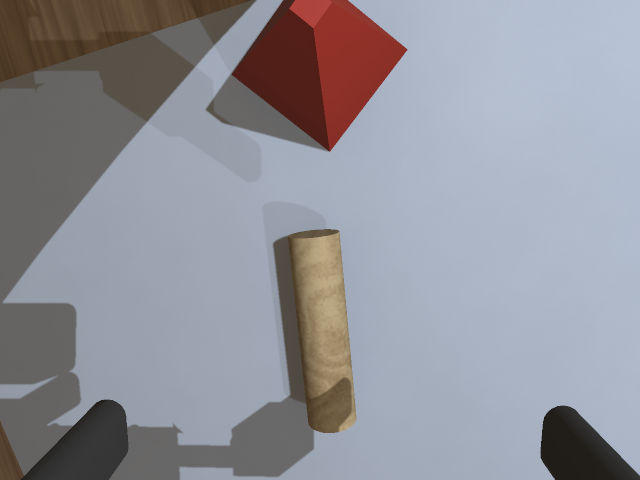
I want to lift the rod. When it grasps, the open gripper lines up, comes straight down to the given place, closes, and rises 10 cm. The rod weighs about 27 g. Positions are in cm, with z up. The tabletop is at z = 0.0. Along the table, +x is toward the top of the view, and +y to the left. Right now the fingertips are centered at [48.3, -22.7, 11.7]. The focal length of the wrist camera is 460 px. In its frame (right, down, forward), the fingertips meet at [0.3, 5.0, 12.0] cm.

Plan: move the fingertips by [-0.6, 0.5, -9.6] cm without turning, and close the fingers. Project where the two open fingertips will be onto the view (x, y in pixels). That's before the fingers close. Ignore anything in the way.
[207, 324] and [435, 326]

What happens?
It slips out of the fingers as they lift.
